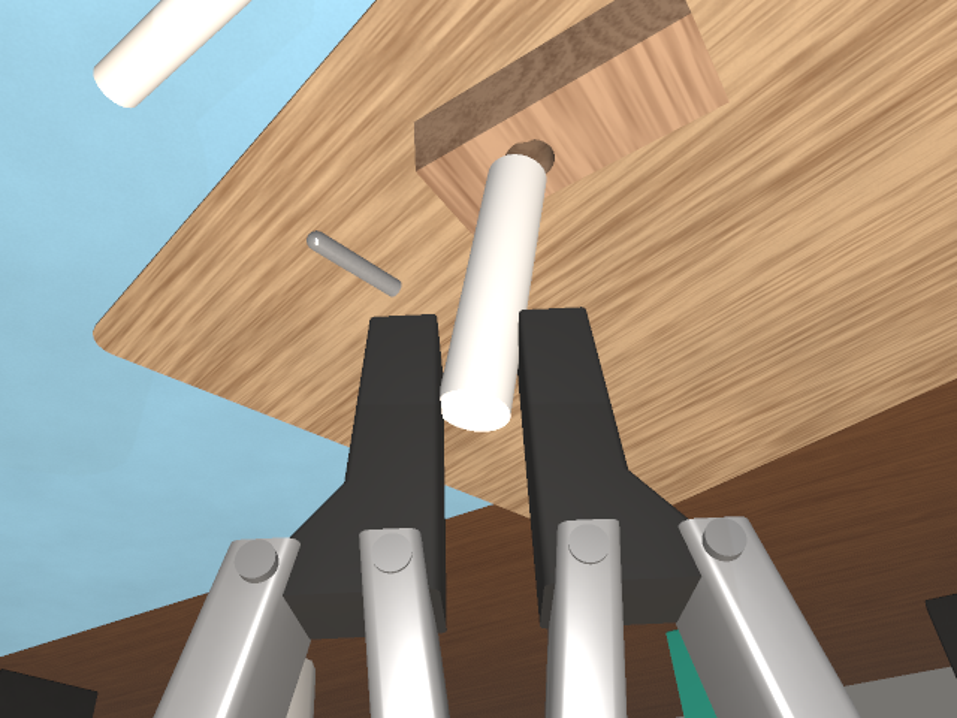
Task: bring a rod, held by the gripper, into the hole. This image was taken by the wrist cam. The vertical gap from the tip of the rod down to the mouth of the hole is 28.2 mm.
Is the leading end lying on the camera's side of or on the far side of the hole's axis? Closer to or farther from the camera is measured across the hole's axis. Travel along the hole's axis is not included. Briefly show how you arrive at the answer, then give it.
Leading end at [517, 178], hole at [529, 160]
Gap along the axis ≈ 28.2 mm
Pushed straight in, it lands at [502, 88]
Its miss has a component of 75.8 px towards the camera
Scale that way ≈ 3.92 px/mm
Offset = 75.8 / 3.92 = 19.3 mm
So: camera's side

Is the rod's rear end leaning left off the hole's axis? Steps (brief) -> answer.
Leading end at [517, 178]
50 mm back along its center line: [474, 406]
If it were straight, that would be at [552, 406]
The difference has a component of 77.2 px left
At about 6.98 px/mm, that's 77.2 / 6.98 = 11.1 mm
Its rear end leans asin(11.1 / 50) = 13° that way, so its leading end points right
So: yes

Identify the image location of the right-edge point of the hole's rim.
[554, 155]

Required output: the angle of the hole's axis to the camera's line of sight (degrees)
39°

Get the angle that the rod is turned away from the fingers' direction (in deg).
11°

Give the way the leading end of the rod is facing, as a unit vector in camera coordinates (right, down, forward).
[0.16, -0.79, 0.59]

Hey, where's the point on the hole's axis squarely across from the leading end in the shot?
[544, 249]

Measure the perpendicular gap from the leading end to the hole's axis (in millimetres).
19.6 mm

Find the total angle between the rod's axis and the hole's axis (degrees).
13°
